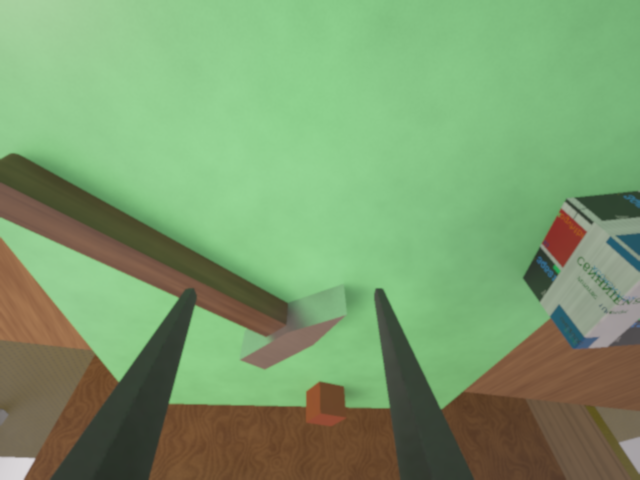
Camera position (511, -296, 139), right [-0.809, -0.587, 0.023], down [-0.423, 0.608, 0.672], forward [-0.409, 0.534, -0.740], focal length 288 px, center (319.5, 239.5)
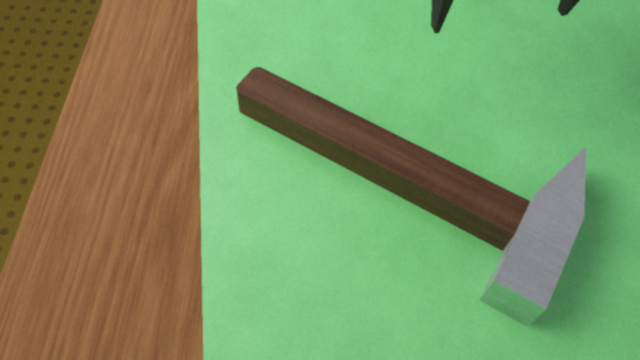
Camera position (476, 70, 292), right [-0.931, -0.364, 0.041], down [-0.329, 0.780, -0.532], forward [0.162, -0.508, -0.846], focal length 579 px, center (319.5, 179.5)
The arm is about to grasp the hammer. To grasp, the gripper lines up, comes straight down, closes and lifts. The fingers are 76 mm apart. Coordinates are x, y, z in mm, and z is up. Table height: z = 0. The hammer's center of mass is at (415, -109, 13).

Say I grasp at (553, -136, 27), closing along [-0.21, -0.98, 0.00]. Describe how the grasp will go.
The fingers miss it, and close on air.
